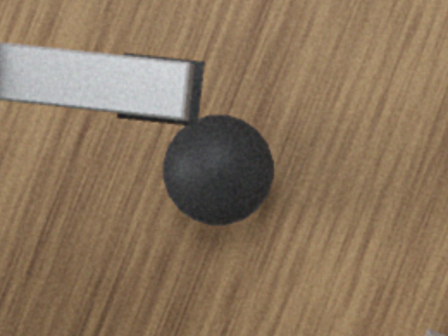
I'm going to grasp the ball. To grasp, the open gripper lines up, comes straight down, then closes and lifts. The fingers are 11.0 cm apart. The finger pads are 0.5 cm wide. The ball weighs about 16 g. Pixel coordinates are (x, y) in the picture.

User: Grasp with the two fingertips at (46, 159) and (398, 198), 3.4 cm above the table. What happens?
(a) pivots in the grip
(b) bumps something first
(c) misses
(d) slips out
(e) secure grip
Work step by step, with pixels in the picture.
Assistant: Way in: clear.
The fingers overlap it by 0.2 cm from their tips.
They meet a corner or a slope.
That's too steep for friction to hold.
Answer: d
